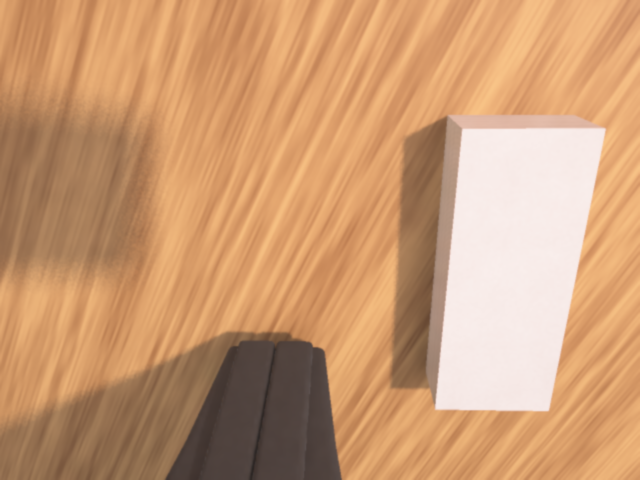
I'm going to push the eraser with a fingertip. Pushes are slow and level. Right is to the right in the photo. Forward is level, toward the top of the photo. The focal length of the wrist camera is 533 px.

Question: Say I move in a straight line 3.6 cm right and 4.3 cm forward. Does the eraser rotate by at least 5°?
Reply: Yes
